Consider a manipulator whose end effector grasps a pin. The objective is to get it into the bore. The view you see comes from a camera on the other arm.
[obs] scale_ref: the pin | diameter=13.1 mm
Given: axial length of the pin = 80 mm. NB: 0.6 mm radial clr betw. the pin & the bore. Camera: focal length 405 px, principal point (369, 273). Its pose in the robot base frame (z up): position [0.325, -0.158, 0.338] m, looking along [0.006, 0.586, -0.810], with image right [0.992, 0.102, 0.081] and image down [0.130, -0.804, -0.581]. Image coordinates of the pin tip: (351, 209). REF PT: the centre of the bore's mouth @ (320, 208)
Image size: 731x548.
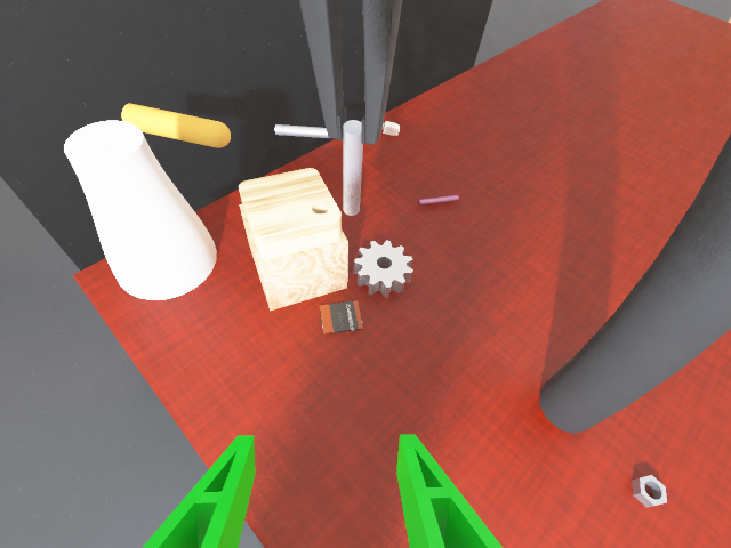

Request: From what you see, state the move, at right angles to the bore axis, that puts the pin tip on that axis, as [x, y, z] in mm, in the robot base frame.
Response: [-27.6, 12.4, -2.5]

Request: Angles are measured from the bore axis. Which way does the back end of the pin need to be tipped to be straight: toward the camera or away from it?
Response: The back end needs to be tipped away from the camera.

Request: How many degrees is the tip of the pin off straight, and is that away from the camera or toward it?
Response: 11°, away from the camera

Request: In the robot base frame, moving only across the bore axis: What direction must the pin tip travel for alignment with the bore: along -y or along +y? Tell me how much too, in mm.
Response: 12.4 mm +y

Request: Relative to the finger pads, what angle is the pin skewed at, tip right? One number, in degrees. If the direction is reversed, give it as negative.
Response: -7

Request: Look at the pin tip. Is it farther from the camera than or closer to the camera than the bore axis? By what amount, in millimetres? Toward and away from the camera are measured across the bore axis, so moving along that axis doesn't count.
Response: 17.0 mm closer

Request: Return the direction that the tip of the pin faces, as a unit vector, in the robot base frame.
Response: [0.01, 0.10, -0.99]

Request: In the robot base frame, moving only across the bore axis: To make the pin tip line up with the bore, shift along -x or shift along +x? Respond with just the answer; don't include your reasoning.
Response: -x
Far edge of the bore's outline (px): (320, 203)
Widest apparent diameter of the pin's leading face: 17 px
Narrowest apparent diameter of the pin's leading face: 13 px
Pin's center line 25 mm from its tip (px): (352, 187)
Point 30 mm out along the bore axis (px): (318, 178)
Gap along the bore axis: 13.2 mm
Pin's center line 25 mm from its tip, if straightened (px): (351, 182)
